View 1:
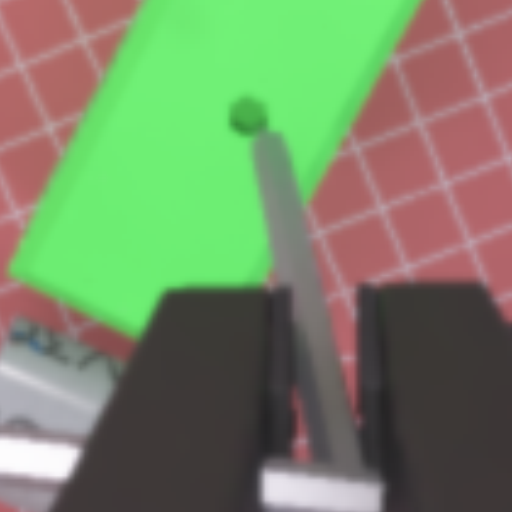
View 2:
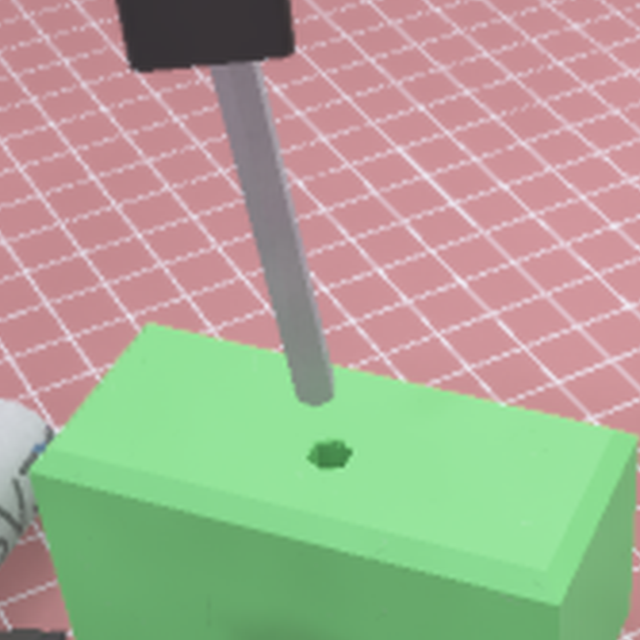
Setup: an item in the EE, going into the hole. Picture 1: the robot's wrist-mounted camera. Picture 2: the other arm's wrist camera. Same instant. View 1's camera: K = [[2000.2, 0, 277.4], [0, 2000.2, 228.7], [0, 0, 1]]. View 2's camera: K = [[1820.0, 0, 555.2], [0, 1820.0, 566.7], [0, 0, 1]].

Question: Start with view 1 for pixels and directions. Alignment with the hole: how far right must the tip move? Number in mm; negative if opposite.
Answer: -2.3

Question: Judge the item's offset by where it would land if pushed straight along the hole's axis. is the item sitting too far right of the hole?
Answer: yes

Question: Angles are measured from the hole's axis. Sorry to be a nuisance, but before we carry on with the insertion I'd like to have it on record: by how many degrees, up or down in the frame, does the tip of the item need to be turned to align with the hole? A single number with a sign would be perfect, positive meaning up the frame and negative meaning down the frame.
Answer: -5°

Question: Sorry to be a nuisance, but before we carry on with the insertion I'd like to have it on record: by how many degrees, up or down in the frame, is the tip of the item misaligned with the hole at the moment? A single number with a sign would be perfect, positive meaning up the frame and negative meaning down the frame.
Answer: +5°

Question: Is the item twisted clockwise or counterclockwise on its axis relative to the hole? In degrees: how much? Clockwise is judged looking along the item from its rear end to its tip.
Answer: Can't tell exactly from this view: probably between 5° clockwise and 24° counterclockwise. I'd look again from closer, or from another side.

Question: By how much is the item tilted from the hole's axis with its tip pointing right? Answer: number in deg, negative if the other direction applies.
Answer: -5
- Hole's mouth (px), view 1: [247, 117]
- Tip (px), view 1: [269, 146]
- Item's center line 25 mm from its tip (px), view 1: [291, 246]
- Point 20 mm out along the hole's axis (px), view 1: [242, 170]
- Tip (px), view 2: [317, 394]
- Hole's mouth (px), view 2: [329, 454]
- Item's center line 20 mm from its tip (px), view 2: [275, 228]
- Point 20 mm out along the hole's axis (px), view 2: [310, 287]
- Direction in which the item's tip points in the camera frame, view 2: [0.07, 0.62, 0.78]
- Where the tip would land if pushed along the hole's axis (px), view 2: [326, 470]
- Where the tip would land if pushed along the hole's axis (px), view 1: [270, 121]
